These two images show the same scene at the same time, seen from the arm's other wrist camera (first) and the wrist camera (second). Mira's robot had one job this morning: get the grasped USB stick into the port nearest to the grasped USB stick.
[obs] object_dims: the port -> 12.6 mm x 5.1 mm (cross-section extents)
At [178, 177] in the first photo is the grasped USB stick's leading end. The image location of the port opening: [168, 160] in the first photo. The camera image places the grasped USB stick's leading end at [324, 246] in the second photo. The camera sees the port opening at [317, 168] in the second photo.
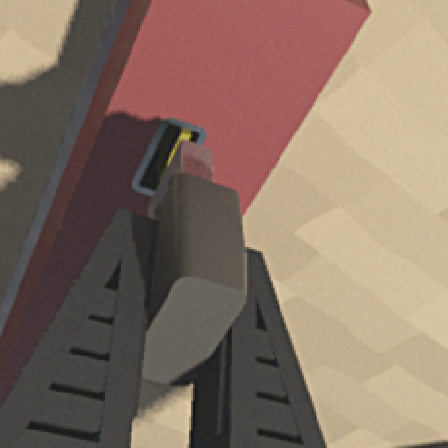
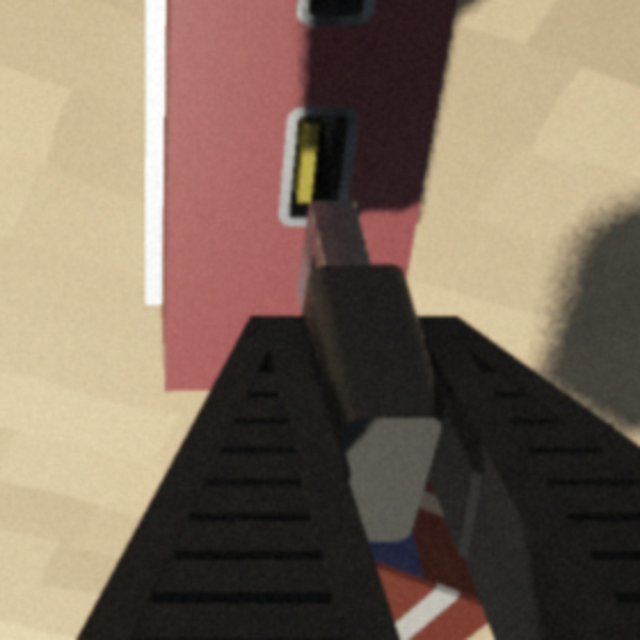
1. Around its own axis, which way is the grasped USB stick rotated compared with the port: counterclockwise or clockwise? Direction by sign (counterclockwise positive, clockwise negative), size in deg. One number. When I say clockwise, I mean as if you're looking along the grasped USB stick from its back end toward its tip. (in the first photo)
-1

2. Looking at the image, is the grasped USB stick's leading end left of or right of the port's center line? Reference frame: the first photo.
Right

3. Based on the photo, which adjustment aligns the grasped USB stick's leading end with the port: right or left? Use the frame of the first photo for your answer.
Left

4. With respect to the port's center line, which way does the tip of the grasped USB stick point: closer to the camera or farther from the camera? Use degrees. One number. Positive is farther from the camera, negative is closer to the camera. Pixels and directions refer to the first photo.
4

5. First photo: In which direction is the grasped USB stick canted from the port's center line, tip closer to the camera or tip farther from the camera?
Farther

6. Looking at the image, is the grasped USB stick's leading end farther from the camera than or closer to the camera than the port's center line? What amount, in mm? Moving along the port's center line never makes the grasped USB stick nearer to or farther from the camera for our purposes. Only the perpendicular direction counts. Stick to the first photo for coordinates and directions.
Closer, 3.4 mm

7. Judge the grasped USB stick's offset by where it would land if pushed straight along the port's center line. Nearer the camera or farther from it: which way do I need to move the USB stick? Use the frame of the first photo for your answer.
Farther from it.
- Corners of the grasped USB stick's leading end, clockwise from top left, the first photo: [181, 137], [212, 148], [176, 214], [147, 204]
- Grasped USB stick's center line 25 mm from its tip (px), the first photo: [183, 305]
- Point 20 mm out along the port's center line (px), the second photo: [345, 292]
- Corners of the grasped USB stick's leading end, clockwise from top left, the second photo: [309, 199], [355, 199], [339, 290], [296, 290]
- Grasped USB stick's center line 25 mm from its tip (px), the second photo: [368, 440]
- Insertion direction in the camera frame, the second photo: [0.00, -0.65, 0.76]
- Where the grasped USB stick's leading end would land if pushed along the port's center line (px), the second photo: [314, 198]
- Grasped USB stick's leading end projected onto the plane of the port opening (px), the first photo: [178, 141]

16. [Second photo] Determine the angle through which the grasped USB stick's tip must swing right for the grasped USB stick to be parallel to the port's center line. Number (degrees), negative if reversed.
0
